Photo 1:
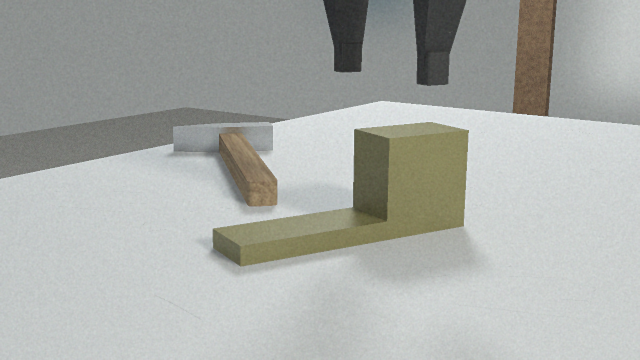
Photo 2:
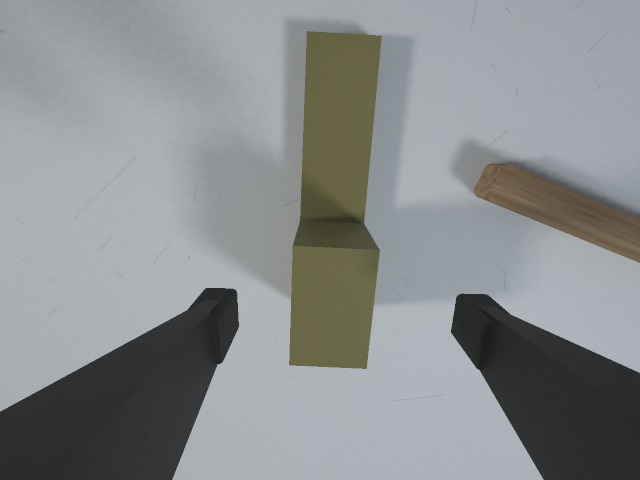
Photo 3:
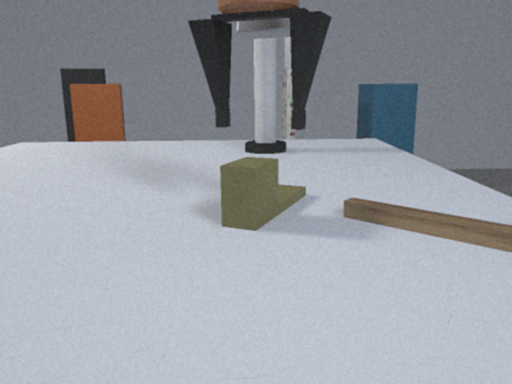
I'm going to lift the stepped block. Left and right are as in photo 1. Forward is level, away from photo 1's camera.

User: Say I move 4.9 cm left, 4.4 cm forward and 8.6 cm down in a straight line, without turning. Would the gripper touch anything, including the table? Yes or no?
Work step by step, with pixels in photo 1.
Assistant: Path of the gripper's tip: (386, 77) to (306, 195)
Height above the table: 9.6 cm to 1.0 cm
After 4.3 cm, a finger hits the stepped block at (406, 137).
Answer: Yes
